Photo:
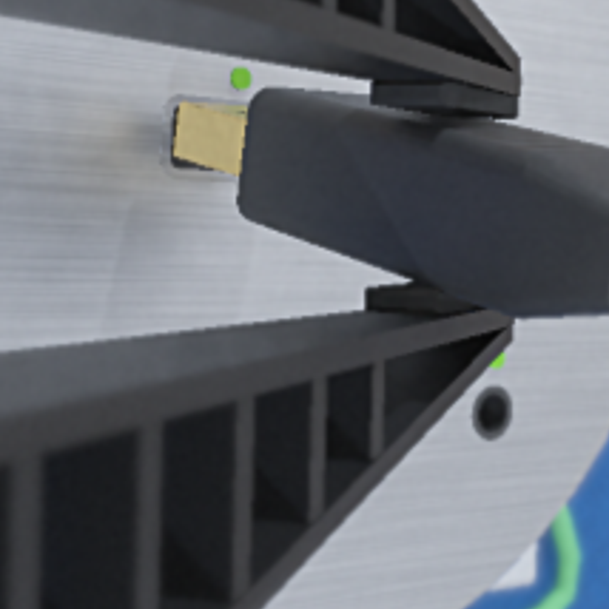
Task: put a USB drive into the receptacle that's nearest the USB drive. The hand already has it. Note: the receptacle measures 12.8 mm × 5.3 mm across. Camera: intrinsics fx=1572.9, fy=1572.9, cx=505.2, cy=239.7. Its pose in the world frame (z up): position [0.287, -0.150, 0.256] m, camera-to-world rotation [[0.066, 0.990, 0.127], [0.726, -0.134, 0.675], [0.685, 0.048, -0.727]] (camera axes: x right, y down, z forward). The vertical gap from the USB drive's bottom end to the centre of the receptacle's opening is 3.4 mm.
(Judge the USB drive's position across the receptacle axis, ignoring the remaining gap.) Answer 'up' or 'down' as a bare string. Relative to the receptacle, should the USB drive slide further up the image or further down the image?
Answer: down
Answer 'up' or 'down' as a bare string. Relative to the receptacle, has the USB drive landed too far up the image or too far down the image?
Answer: up
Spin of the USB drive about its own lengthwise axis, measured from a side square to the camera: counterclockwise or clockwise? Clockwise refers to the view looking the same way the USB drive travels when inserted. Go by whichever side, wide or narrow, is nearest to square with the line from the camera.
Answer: Counterclockwise
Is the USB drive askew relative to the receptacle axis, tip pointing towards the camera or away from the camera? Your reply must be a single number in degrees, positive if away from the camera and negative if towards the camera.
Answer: 1
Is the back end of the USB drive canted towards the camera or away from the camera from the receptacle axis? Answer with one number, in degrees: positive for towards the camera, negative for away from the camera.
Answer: 1
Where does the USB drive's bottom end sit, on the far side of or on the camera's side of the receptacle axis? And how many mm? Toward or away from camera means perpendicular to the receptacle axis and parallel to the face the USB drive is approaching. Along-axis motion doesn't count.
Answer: 2 mm to the camera's side
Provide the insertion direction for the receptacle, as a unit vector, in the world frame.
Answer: [0.00, 0.00, -1.00]
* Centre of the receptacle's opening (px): [236, 141]
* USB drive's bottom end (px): [238, 132]
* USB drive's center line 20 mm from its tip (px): [384, 175]
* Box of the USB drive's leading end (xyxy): [171, 100, 300, 161]
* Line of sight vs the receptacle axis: 34°
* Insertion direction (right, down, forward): [-0.68, -0.05, 0.73]
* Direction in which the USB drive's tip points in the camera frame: [-0.66, -0.21, 0.72]
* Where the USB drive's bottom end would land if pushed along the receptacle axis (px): [215, 132]
